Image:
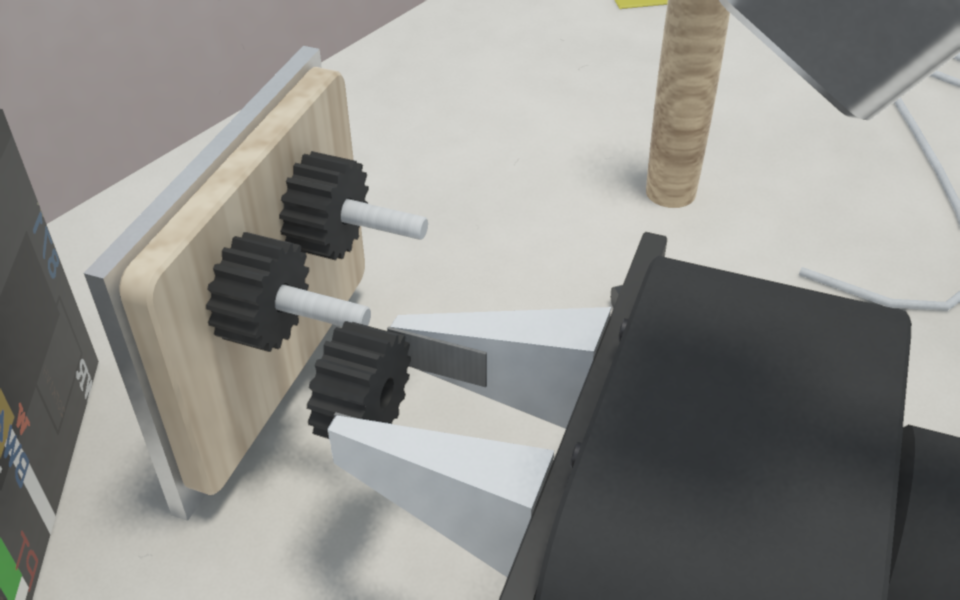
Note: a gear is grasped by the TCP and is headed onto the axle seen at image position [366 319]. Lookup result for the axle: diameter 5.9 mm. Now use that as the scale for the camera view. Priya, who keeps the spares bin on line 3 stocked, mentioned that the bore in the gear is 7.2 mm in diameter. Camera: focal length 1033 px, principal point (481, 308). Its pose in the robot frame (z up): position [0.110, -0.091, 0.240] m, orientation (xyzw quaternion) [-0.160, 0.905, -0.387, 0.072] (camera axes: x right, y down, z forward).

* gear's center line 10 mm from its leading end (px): (376, 390)
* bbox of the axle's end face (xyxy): [360, 307, 371, 332]
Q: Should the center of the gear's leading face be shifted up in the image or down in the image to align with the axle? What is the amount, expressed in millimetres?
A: up, 14.5 mm
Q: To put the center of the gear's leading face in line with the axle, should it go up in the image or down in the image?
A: up
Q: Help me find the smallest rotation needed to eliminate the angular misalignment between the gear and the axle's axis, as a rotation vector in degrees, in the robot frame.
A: [0, 0, 0]
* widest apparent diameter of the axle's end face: 26 px
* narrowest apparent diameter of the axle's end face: 9 px
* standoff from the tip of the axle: 0.3 mm
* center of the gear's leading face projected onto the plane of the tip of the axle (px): (334, 378)
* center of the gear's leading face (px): (335, 378)
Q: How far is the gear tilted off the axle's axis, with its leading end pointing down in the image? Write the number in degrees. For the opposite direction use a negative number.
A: 0
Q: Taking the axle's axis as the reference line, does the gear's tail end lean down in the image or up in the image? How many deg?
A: 0°
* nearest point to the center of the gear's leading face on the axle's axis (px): (367, 319)
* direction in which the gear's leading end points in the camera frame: [-0.94, -0.24, 0.26]
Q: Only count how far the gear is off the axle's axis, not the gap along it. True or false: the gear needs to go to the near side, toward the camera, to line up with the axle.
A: False
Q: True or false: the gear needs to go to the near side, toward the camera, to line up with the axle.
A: False
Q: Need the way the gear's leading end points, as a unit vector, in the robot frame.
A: [1.00, -0.01, 0.00]
